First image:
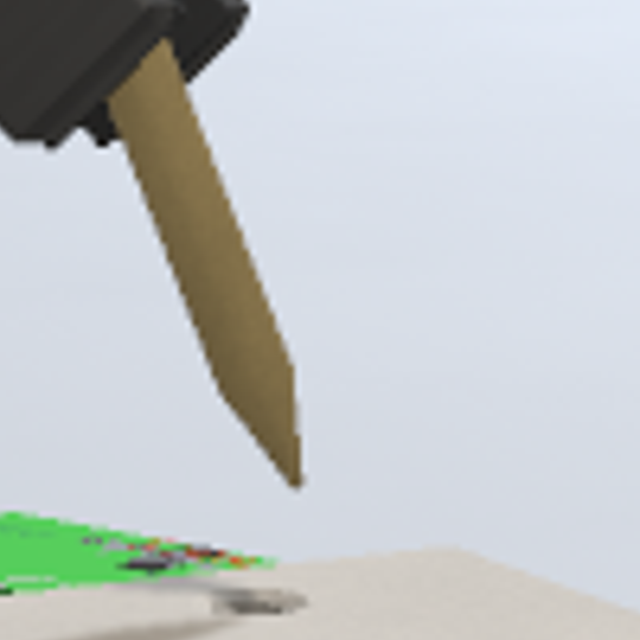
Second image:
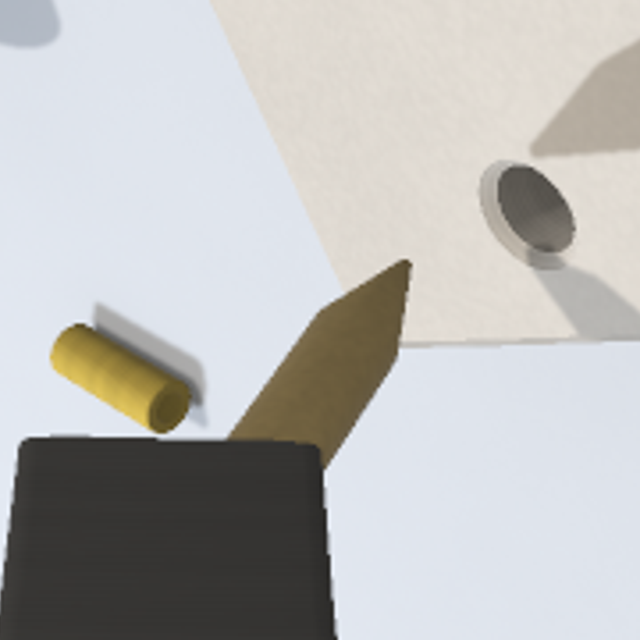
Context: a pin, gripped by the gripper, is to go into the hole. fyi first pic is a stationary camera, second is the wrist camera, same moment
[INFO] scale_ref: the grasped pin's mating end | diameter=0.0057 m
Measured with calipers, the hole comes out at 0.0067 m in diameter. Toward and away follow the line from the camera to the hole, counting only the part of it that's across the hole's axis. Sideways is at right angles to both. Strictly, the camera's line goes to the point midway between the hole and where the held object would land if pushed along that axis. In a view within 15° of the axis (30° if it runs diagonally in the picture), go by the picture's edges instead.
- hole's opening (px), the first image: (251, 600)

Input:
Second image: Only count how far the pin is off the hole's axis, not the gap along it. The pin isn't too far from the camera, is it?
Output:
Yes, it is.

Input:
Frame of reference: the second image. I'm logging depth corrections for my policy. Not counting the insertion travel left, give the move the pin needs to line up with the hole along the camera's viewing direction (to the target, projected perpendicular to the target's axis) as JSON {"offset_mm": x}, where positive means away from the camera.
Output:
{"offset_mm": -2.6}
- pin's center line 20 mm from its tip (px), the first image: (199, 233)
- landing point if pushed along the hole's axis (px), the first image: (296, 599)

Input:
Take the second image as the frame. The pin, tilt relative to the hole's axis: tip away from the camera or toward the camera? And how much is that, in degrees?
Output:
16.5 degrees away
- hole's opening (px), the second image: (527, 215)
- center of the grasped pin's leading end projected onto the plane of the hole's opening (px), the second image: (488, 204)
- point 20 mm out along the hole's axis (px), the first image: (253, 327)
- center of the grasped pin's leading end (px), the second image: (405, 264)
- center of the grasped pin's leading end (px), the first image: (297, 487)
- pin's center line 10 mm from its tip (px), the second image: (345, 353)
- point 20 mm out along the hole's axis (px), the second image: (312, 371)
